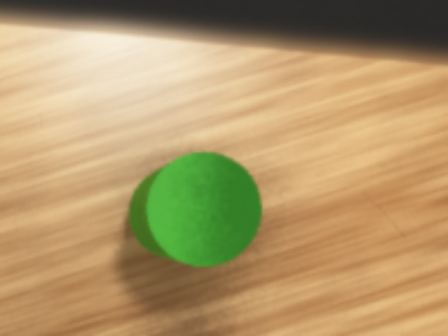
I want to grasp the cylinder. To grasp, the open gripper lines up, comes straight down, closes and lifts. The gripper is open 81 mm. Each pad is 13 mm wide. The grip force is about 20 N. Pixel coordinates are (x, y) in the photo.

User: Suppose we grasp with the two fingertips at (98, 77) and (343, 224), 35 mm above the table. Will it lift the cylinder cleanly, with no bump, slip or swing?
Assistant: No.
